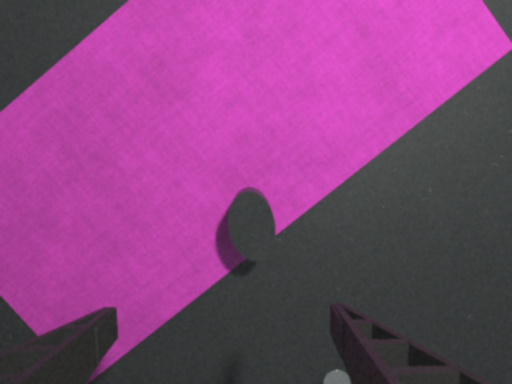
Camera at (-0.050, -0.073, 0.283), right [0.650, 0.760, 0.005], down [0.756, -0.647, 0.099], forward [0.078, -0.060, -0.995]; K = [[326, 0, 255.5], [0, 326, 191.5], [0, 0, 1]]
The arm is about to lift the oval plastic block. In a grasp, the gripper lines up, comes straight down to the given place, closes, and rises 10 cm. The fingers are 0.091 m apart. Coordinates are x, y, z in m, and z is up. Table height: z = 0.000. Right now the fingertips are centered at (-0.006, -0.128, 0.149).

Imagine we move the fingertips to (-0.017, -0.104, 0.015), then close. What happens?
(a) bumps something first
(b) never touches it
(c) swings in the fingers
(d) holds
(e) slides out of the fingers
d

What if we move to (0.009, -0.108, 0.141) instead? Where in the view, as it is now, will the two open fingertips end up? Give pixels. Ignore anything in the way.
(180, 311) and (380, 308)

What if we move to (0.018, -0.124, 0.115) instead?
(179, 319) and (348, 316)

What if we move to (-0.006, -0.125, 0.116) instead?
(147, 288) and (320, 284)

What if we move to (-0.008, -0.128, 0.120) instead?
(138, 292) and (314, 288)
